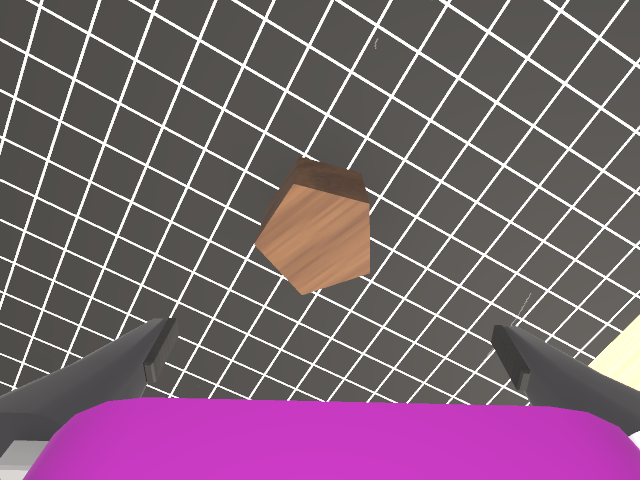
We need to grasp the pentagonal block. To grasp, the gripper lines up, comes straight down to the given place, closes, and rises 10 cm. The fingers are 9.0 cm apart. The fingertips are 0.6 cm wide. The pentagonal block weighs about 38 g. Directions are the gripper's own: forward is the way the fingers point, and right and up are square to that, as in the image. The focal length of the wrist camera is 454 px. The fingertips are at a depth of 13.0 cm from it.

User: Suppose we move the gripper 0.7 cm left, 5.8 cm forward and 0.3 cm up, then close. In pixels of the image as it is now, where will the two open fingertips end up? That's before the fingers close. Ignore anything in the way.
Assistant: (204, 235) and (428, 240)

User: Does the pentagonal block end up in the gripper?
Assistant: Yes
